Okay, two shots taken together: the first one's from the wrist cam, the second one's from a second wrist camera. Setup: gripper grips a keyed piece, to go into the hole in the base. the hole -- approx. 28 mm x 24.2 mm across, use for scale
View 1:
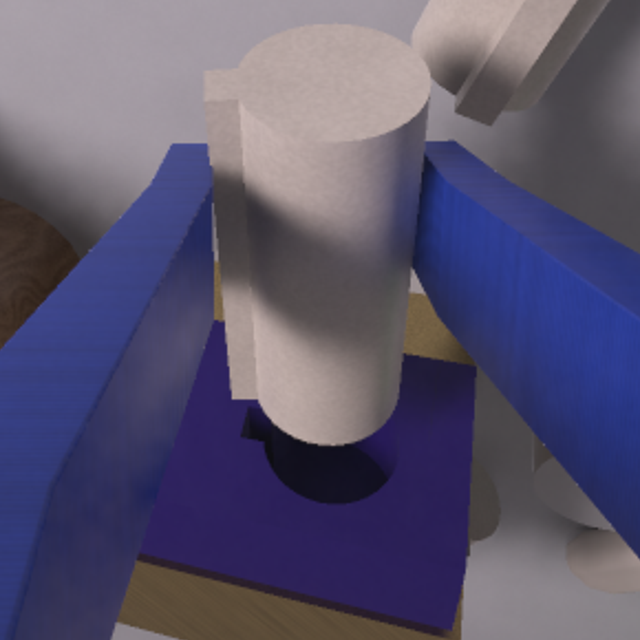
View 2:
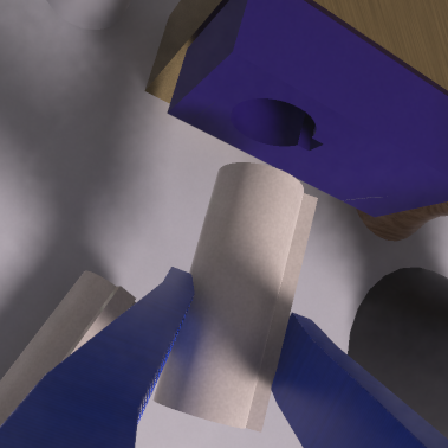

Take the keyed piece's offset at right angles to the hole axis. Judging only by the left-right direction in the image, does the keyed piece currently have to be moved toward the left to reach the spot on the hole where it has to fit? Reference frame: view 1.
No

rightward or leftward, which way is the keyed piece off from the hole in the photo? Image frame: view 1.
leftward

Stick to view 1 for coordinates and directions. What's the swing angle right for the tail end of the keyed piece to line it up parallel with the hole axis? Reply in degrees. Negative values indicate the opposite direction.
0.0

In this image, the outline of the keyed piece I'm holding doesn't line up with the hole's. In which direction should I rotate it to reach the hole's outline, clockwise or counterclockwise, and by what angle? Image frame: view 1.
Clockwise, 15.4°.

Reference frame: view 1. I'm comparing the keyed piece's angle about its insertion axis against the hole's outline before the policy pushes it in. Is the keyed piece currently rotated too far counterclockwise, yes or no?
Yes.
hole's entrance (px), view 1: (330, 439)
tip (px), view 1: (326, 379)
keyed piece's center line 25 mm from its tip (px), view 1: (327, 281)
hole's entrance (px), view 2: (272, 124)
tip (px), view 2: (259, 183)
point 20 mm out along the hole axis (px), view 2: (254, 189)
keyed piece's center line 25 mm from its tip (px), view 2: (236, 269)
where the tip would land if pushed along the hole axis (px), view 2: (275, 125)
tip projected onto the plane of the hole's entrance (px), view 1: (325, 438)

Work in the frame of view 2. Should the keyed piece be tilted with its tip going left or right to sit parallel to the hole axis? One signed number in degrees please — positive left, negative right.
0.0
